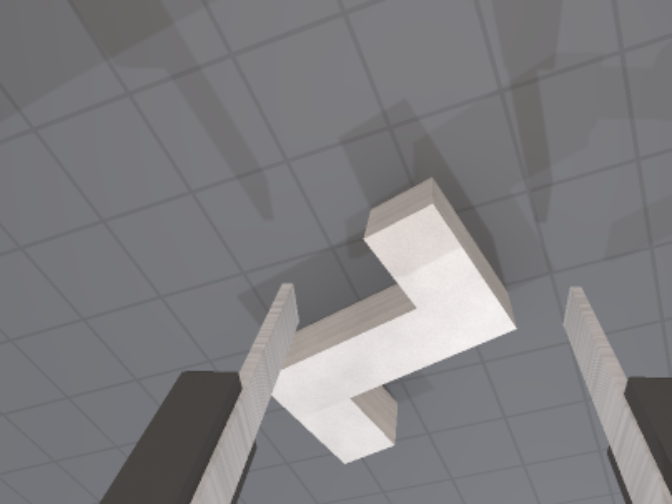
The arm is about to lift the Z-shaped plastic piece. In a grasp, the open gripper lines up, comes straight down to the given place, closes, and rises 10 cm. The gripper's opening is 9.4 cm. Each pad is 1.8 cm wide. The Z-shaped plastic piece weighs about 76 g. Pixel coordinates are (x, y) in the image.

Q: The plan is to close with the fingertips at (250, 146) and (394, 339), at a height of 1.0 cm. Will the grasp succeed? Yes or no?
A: No
